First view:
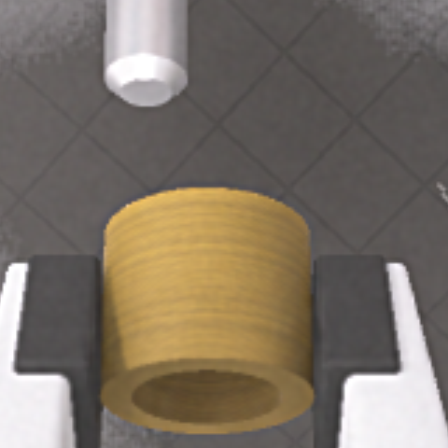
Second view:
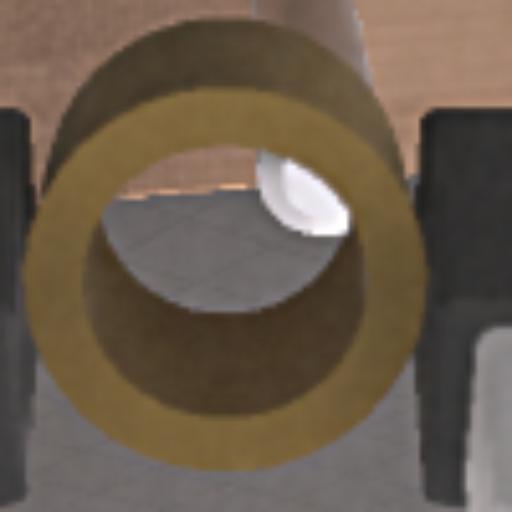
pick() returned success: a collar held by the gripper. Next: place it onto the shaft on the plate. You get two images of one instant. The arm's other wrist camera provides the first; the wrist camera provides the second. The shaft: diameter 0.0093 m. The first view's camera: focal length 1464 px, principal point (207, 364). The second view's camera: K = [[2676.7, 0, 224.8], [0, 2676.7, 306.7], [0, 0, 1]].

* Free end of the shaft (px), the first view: (145, 92)
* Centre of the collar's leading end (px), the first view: (207, 236)
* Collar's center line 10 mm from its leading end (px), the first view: (207, 320)
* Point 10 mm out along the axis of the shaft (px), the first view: (144, 171)
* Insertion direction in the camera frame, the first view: [0.00, -0.93, 0.38]
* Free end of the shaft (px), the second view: (325, 177)
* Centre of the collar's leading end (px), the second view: (225, 192)
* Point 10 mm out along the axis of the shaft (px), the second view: (330, 218)
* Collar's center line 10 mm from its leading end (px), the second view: (225, 238)
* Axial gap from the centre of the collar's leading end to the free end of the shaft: 16 mm
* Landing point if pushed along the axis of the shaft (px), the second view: (225, 128)
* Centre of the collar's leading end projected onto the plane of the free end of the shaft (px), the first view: (207, 109)

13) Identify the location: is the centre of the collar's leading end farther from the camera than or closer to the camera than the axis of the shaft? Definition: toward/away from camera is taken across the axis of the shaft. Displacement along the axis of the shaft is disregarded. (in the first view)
Farther

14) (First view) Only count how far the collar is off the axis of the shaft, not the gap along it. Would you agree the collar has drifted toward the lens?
No

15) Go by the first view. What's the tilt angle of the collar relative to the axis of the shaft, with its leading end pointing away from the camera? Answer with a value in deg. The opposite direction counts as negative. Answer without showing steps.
0.0
